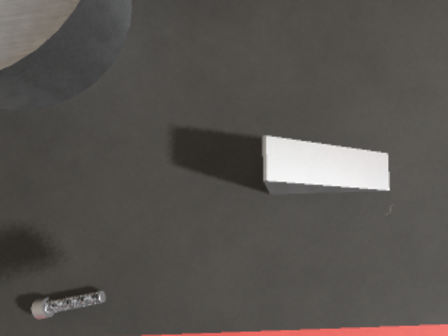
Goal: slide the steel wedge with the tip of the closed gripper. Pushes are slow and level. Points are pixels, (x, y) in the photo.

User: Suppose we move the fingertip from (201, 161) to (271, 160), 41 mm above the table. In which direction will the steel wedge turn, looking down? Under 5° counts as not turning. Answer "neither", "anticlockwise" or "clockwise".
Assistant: neither
